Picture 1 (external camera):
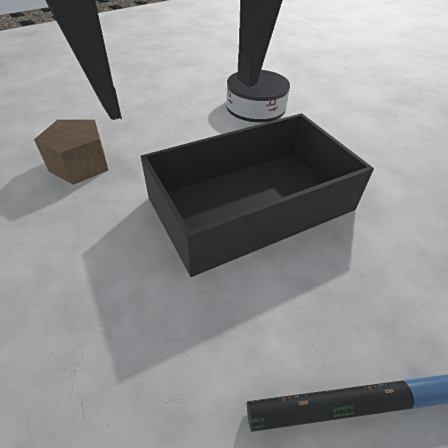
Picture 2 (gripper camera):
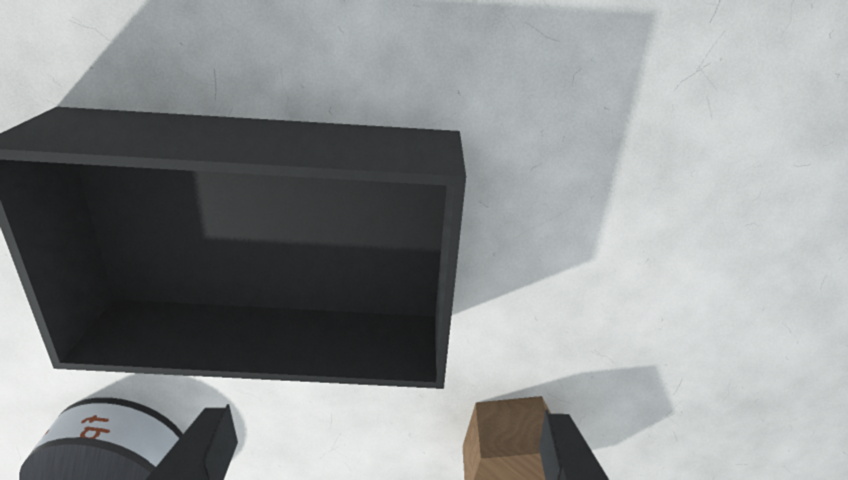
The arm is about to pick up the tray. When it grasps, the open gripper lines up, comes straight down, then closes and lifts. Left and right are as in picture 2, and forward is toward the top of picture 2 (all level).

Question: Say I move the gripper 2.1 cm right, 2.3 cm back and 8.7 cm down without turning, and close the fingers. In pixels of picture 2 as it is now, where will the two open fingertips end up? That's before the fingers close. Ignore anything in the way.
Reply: [353, 304] and [549, 307]

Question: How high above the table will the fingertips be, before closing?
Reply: 4.3 cm

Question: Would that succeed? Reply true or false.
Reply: true
